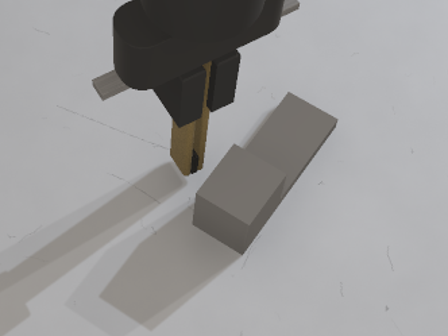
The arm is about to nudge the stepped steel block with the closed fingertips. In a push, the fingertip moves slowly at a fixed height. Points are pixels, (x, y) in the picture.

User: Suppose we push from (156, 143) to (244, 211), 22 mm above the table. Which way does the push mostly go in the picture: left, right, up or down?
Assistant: right

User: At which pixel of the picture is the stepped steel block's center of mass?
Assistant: (251, 184)

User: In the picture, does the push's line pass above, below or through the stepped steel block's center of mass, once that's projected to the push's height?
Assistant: Below it

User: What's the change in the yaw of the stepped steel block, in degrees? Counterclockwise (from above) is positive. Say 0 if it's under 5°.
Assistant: 31
